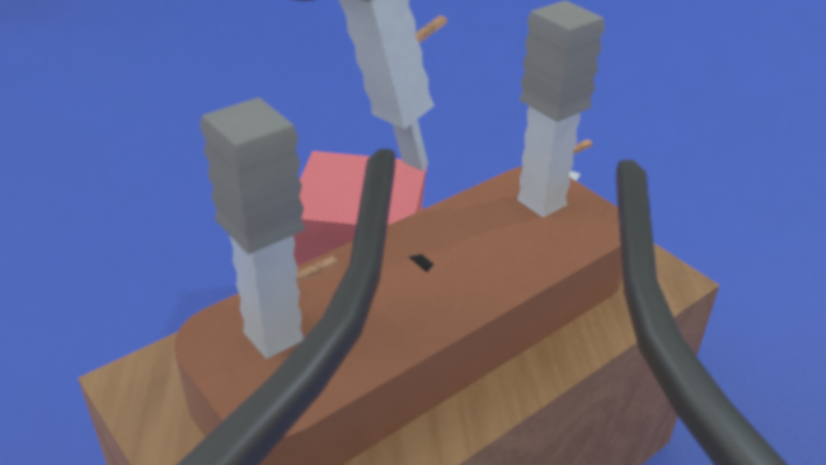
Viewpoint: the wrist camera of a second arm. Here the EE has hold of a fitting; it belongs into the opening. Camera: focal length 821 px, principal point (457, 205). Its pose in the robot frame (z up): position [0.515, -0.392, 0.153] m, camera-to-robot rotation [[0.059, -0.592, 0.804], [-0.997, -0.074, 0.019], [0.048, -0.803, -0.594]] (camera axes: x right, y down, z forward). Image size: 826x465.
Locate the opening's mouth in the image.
(422, 261)
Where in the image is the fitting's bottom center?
(417, 164)
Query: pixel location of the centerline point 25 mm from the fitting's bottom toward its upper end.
(381, 26)
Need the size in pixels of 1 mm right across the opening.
5.8
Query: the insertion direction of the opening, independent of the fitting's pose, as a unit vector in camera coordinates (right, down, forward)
[-0.05, 0.80, 0.59]
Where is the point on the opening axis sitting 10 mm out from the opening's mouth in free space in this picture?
(423, 215)
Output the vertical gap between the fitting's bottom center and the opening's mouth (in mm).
19.8 mm
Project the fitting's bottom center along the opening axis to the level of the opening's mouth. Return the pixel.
(414, 259)
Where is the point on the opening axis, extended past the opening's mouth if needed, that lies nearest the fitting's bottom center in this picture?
(425, 166)
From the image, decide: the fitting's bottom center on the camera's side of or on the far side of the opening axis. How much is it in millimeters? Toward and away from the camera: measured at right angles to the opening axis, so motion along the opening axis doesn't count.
Far side, 0.5 mm
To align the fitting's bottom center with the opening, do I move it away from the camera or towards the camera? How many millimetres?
Towards, 0.5 mm
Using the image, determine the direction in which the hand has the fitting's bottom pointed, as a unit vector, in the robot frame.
[0.12, -0.20, -0.97]
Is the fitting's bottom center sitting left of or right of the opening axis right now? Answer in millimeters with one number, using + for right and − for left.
-1.3
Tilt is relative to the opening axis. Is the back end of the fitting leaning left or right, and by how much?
Left, 12°
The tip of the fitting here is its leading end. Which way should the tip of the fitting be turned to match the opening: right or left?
Left
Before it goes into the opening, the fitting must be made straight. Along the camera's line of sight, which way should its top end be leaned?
Away from the camera
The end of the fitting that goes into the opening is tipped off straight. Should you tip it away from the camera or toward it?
toward
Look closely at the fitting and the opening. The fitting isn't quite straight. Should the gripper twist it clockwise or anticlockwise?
clockwise
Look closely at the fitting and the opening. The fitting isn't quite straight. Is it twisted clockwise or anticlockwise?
anticlockwise
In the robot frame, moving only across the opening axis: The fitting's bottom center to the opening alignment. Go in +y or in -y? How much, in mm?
-y, 1.4 mm
